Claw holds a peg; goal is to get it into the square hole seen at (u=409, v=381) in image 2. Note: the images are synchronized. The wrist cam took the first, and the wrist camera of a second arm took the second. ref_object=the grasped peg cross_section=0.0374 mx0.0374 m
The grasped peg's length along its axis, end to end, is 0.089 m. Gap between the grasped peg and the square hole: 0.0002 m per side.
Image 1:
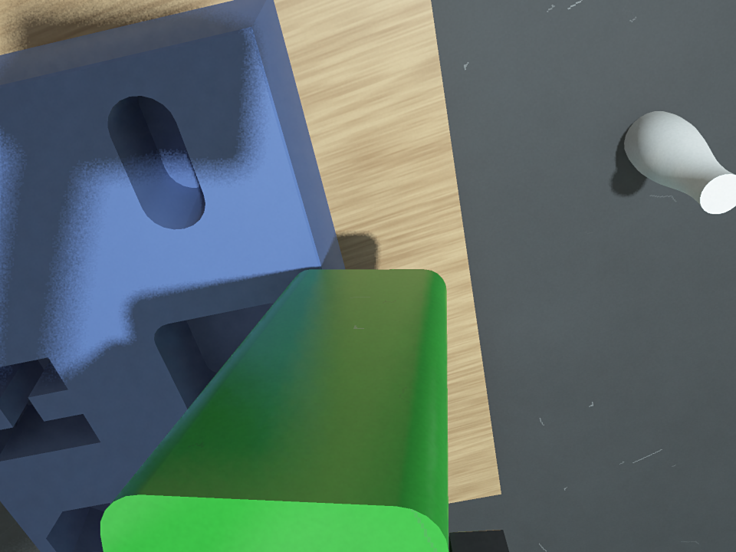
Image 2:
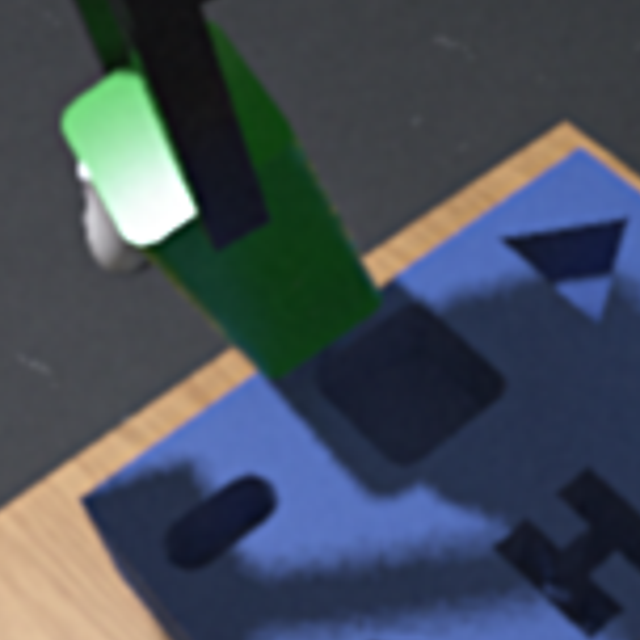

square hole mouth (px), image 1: (241, 369)
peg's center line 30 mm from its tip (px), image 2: (257, 244)
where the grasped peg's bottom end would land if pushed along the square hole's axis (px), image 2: (294, 312)

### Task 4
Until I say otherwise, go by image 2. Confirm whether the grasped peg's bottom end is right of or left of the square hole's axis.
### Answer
left

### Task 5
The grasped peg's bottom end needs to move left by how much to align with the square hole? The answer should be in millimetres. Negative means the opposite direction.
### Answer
-27.6
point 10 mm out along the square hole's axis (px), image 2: (408, 359)

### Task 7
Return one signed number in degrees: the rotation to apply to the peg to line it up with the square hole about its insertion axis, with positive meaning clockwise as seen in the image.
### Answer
-9

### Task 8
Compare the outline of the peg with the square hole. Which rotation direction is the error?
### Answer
Clockwise
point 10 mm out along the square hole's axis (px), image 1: (237, 395)

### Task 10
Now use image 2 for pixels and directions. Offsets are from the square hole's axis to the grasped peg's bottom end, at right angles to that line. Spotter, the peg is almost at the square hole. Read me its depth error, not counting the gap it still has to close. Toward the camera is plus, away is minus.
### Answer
-25.0 mm

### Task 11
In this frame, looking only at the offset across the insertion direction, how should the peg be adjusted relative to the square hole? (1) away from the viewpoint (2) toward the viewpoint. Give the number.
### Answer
2

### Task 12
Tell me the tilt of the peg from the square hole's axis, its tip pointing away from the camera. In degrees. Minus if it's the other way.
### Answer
15

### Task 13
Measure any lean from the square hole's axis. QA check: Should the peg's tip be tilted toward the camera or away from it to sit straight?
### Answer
The tip should be tilted 15° toward the camera.
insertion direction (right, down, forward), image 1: [-0.05, -0.53, 0.85]
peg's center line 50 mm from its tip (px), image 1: (335, 454)

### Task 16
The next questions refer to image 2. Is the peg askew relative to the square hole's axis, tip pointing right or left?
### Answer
right
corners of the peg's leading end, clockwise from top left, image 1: (289, 269), (446, 269), (446, 414), (299, 410)
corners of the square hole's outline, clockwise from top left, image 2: (303, 376), (416, 296), (516, 386), (402, 475)
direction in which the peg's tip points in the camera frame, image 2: [0.15, 0.33, 0.93]
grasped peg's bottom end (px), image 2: (291, 289)
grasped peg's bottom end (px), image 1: (369, 343)
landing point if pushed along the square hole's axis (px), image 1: (367, 319)

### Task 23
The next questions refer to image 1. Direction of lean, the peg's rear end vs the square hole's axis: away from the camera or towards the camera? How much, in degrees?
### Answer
towards, 15°

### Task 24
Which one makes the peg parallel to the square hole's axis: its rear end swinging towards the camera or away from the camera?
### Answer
away
